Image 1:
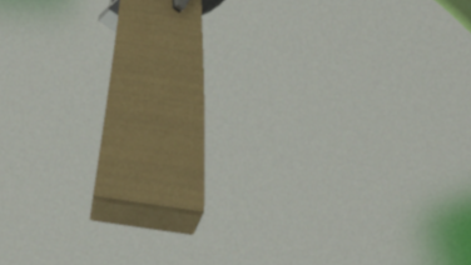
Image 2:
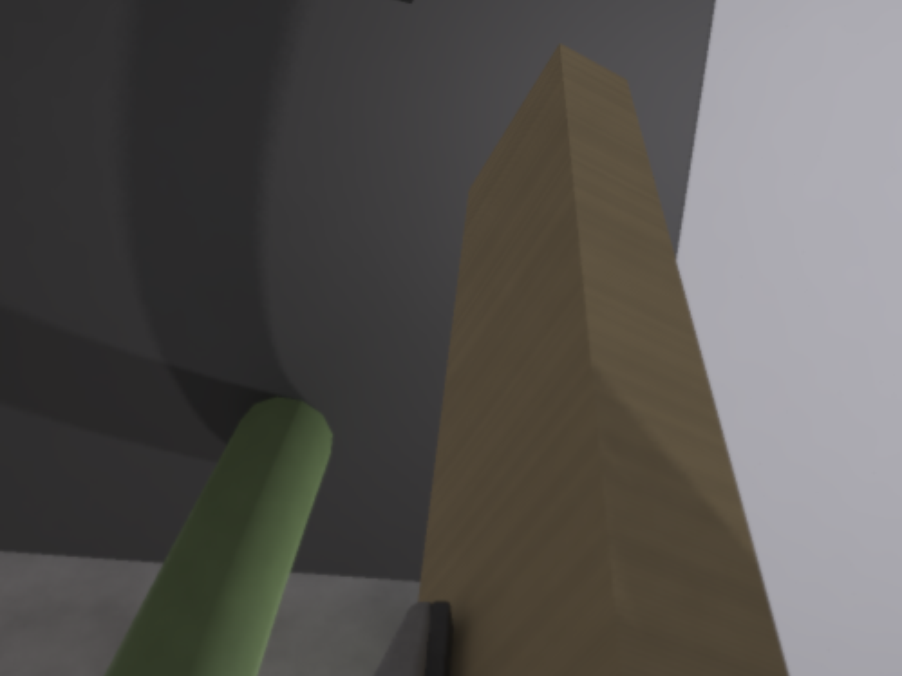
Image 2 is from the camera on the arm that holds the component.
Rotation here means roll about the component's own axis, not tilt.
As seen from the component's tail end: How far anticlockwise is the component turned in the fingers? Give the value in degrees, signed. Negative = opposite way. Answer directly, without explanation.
-32
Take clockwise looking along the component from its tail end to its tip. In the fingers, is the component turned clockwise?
yes
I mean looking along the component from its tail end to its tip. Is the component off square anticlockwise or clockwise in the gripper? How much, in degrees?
32° clockwise
